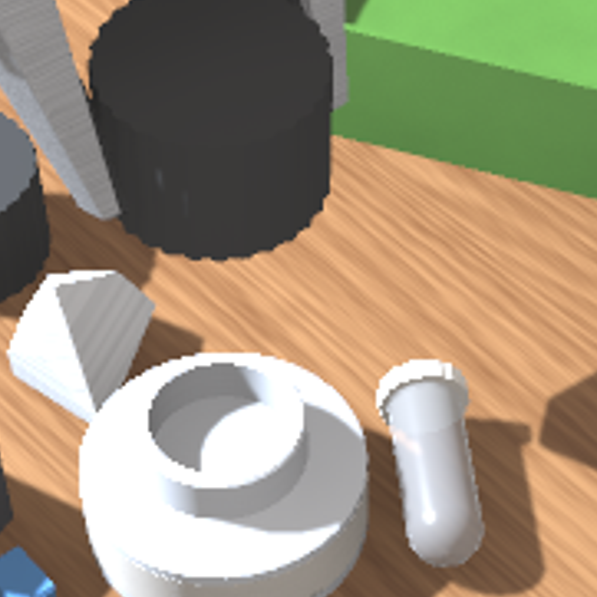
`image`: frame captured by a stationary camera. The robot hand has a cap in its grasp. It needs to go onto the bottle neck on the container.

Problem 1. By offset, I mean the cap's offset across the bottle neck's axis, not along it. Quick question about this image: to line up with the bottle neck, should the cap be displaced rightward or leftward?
It should be displaced leftward.

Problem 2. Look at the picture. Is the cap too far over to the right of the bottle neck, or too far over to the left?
right

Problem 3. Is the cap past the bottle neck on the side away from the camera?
No

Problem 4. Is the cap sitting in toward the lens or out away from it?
in
